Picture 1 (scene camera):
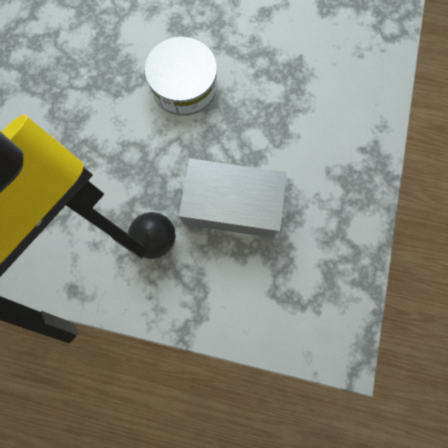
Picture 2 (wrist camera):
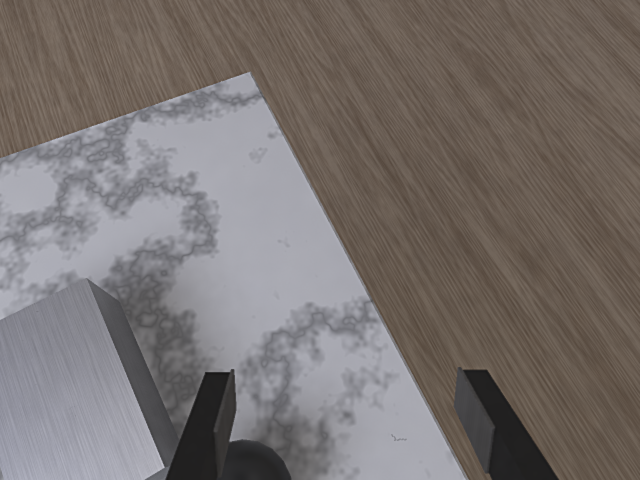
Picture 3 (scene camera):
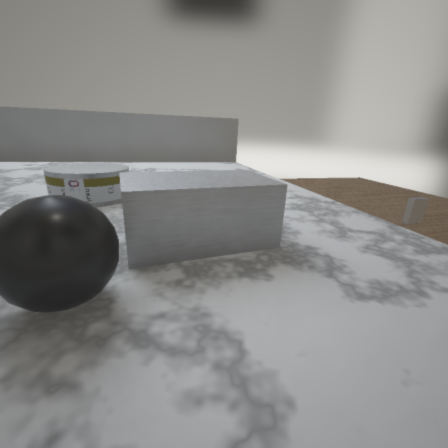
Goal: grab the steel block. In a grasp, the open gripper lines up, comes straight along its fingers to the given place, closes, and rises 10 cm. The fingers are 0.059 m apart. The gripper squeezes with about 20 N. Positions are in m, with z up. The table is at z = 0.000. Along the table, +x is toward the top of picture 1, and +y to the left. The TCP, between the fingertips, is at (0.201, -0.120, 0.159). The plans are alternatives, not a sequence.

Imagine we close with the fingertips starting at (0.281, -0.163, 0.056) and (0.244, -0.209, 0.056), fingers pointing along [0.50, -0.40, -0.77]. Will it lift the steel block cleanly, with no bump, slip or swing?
No

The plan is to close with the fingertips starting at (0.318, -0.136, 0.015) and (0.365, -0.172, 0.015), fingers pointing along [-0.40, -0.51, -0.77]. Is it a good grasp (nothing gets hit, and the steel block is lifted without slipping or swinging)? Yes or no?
No
